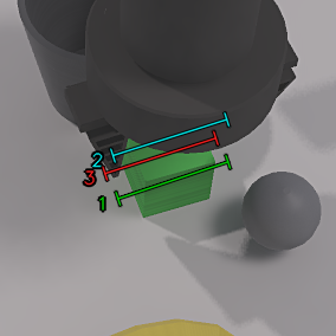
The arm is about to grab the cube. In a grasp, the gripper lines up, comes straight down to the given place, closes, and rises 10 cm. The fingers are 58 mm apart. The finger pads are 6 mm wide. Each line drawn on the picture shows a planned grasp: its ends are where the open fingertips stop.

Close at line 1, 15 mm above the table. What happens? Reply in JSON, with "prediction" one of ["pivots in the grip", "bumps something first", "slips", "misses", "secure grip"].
{"prediction": "secure grip"}
